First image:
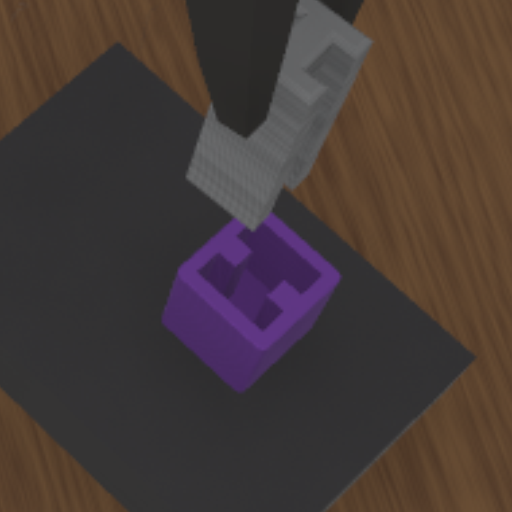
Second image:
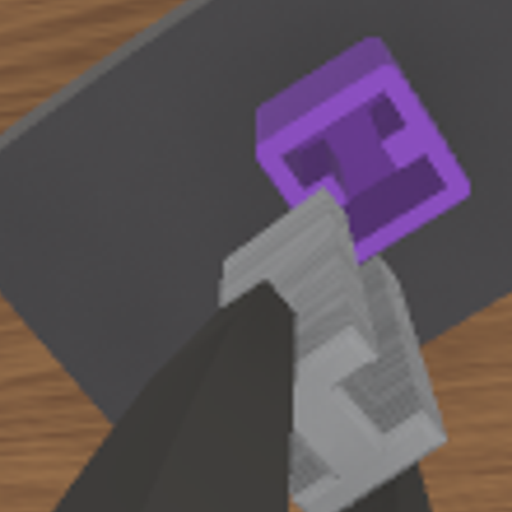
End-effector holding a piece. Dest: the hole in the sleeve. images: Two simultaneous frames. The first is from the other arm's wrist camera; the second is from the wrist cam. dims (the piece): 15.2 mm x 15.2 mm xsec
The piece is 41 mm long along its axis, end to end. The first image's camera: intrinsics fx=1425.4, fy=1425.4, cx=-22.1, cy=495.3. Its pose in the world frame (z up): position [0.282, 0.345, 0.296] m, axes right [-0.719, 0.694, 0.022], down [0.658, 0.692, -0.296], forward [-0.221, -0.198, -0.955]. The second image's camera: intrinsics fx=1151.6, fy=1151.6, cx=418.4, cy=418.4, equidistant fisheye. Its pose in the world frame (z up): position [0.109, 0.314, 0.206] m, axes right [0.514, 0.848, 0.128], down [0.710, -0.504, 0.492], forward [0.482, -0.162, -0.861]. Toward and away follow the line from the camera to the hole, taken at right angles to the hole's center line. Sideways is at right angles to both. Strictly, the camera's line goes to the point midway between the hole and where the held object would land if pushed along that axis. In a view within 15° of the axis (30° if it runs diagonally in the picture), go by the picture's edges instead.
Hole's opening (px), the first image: (259,273)
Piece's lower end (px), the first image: (245,179)
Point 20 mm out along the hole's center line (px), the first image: (283,222)
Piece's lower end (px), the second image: (310,267)
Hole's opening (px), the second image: (364,171)
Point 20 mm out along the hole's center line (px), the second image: (378,220)
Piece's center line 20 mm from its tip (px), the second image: (320,336)
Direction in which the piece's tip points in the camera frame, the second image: [-0.13, -0.49, 0.86]
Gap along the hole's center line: 22.0 mm
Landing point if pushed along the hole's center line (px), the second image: (304,208)
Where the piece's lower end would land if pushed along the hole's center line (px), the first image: (222,238)
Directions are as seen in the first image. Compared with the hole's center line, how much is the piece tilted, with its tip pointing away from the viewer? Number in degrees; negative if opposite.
0
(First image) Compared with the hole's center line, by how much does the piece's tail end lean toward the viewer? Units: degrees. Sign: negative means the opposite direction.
0
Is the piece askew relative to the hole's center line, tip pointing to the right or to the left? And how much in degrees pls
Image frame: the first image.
0°
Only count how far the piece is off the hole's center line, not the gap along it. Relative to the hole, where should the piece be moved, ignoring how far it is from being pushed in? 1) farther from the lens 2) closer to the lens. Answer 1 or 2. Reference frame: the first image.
2
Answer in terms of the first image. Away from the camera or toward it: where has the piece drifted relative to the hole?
Away from it
